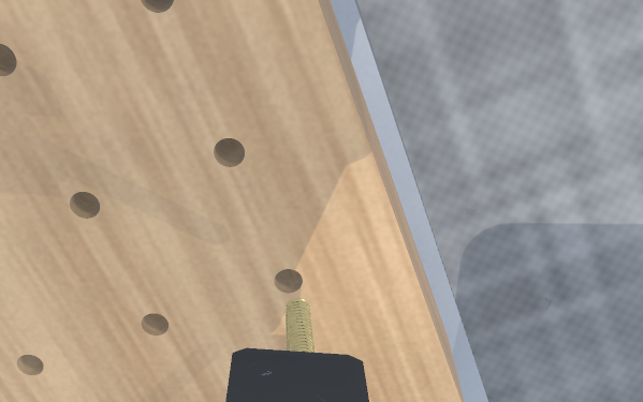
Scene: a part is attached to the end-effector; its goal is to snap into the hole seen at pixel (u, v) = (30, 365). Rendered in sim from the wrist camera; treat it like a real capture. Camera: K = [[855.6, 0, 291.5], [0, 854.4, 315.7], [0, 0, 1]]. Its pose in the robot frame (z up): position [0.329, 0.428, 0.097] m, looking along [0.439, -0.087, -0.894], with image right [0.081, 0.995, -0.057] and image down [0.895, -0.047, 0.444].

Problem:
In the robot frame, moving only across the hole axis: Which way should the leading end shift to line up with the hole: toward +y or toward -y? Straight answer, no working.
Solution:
-y

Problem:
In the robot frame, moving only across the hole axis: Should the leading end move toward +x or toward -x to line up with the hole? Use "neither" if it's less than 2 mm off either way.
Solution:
+x

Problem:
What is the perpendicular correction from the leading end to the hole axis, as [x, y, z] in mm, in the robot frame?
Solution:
[11.4, -36.1, -0.1]

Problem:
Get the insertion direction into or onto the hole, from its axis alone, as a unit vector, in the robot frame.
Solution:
[-0.15, -0.04, -0.99]

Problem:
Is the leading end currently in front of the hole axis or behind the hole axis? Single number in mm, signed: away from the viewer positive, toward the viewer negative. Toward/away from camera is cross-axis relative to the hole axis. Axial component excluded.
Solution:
-23.1
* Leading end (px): [297, 308]
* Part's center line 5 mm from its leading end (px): [299, 333]
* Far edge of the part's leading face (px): [294, 318]
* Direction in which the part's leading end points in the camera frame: [-0.03, -0.55, 0.83]
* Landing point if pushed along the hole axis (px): [297, 271]
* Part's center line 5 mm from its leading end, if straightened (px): [298, 334]
